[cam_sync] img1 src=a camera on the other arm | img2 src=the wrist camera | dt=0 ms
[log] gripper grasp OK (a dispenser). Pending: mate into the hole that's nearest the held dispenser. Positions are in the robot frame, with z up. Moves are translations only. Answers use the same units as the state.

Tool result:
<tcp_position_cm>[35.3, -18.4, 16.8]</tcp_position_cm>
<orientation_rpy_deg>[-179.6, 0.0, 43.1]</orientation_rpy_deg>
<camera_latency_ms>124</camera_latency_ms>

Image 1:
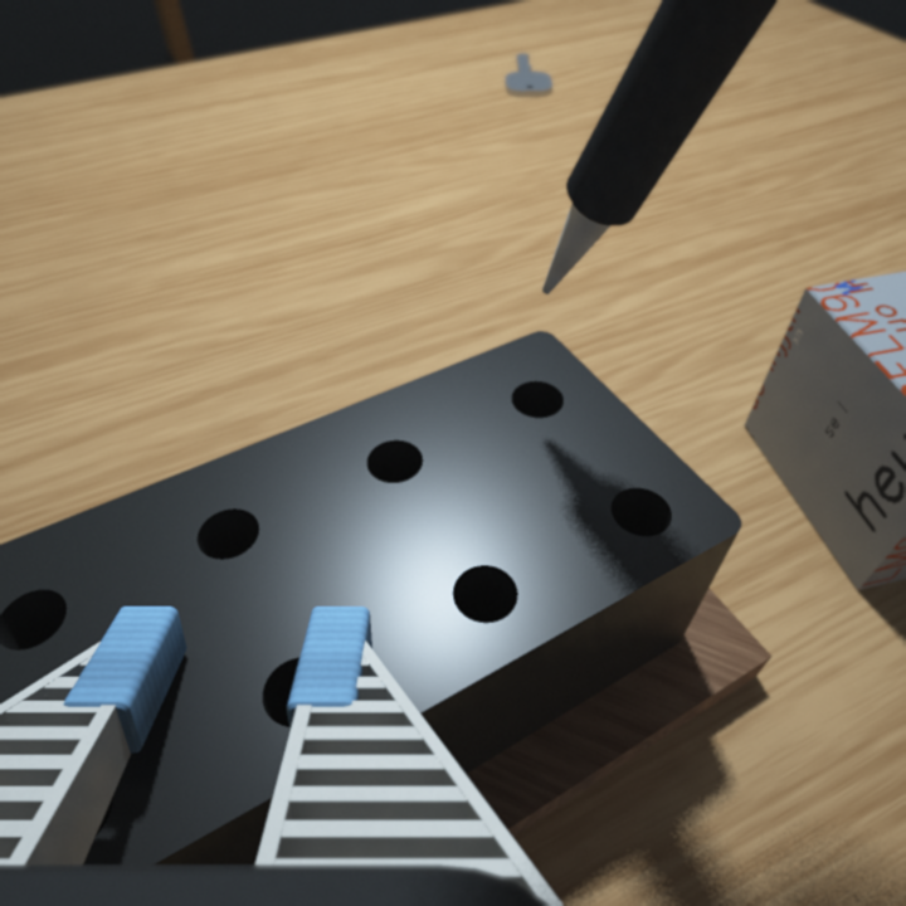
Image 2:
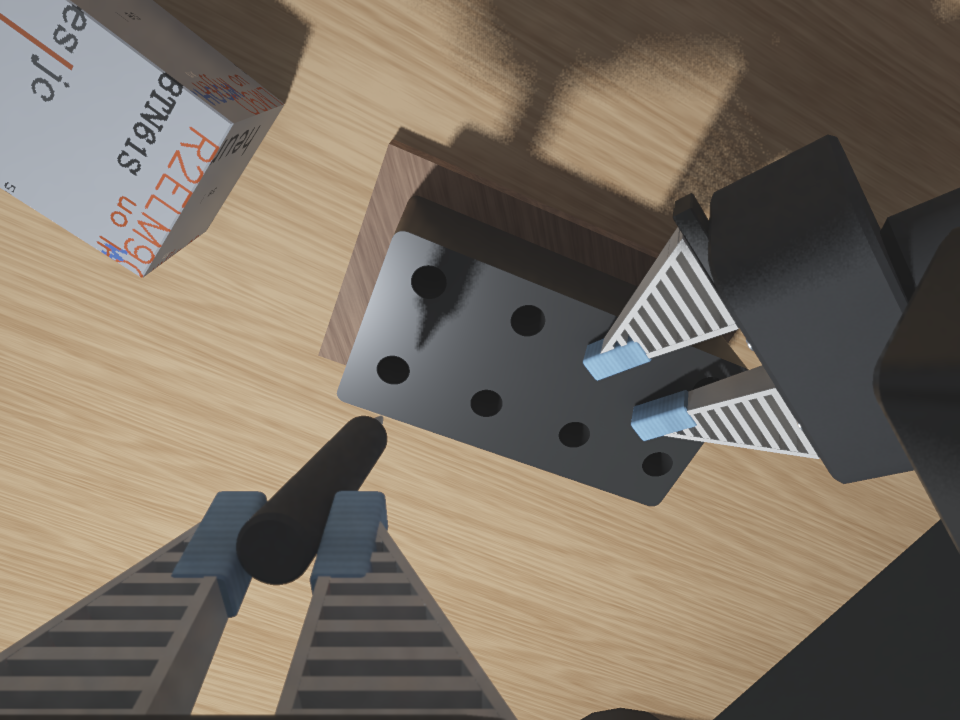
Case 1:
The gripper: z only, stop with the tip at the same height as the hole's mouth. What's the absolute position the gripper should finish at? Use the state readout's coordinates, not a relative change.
[35.3, -18.4, 13.7]
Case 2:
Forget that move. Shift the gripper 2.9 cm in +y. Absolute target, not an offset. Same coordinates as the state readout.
[35.3, -15.5, 16.8]
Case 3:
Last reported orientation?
[-179.6, 0.0, 43.1]
